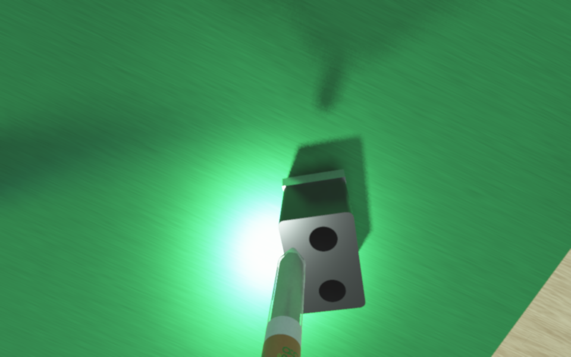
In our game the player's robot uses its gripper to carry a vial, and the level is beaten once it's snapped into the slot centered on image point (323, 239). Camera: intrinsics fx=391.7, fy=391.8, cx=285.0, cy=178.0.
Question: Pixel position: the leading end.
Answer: [293, 250]

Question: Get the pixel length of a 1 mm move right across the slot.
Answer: 1.9

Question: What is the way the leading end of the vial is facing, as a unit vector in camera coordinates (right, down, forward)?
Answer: [0.08, -0.38, 0.92]

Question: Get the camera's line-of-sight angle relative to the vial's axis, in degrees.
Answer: 33°

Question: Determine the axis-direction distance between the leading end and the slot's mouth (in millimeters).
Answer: 35.5 mm

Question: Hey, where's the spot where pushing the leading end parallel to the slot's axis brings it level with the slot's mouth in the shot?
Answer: [295, 213]

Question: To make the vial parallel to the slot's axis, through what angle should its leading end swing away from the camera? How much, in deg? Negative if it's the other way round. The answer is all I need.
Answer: 1

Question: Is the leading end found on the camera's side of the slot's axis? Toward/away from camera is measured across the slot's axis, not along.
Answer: Yes

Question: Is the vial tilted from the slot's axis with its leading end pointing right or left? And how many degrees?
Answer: Right, 1°

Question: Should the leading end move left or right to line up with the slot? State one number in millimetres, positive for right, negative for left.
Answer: 14.4

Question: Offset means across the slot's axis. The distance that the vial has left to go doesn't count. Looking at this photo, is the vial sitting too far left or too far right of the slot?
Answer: It's sitting too far left.
